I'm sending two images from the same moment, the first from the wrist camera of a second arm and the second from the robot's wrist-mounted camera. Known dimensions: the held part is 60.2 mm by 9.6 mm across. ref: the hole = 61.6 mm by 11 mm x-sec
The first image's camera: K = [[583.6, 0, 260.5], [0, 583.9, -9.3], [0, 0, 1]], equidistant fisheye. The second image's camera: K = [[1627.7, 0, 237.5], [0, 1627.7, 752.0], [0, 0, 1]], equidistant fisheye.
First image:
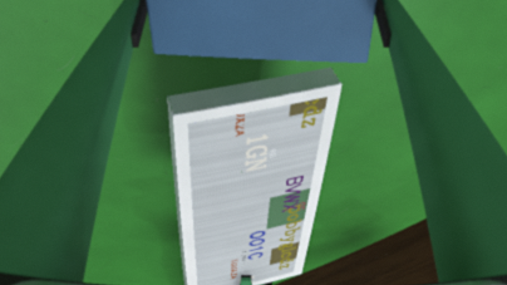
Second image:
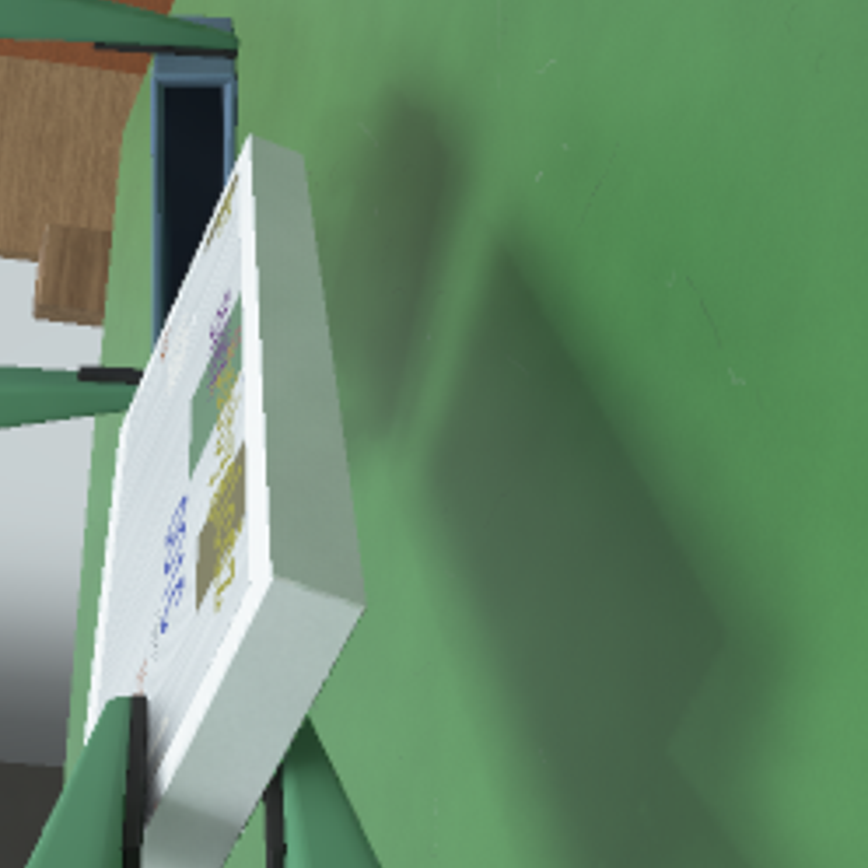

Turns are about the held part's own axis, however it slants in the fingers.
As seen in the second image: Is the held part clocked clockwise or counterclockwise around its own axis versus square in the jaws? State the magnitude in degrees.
22° clockwise

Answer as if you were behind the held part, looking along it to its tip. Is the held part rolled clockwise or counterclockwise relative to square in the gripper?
clockwise

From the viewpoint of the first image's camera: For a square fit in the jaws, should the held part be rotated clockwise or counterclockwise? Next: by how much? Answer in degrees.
22° clockwise

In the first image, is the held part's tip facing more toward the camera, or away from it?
toward
